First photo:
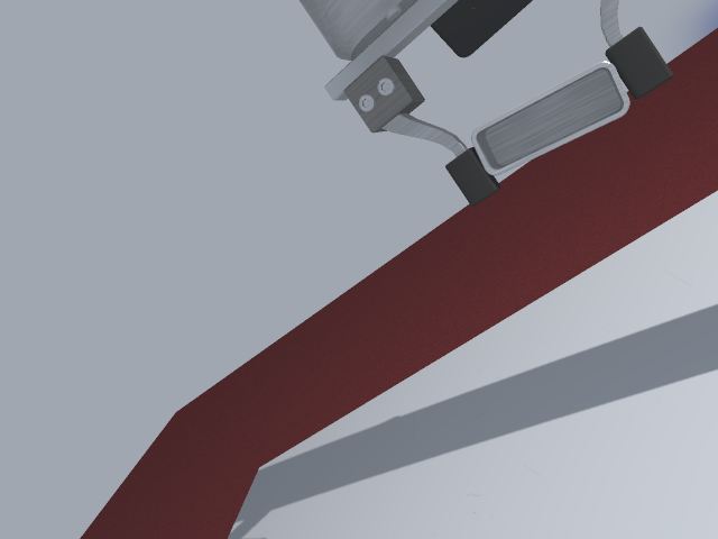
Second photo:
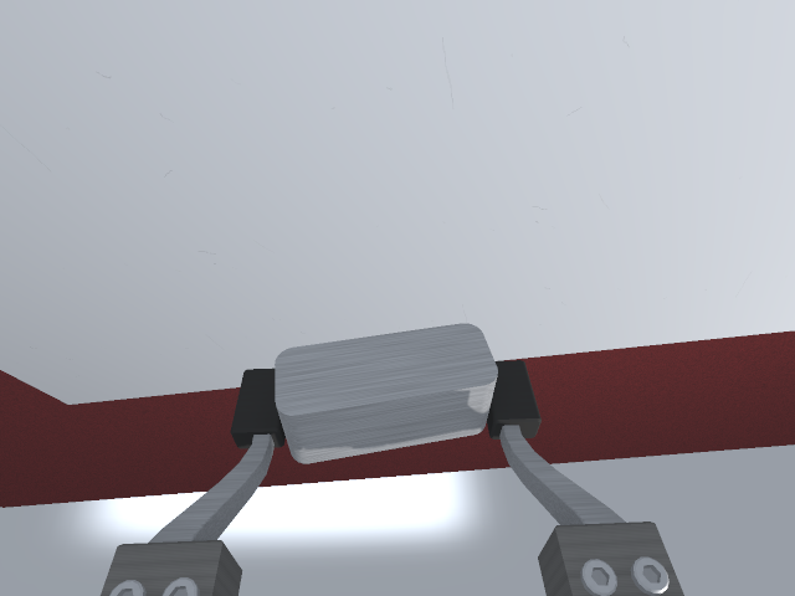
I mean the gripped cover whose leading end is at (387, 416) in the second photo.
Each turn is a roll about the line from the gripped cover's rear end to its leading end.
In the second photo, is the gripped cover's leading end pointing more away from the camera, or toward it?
Away
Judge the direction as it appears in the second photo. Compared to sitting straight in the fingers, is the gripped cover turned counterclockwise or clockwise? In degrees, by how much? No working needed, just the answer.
8 deg counterclockwise
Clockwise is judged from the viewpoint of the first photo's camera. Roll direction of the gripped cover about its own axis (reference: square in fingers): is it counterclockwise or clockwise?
Clockwise
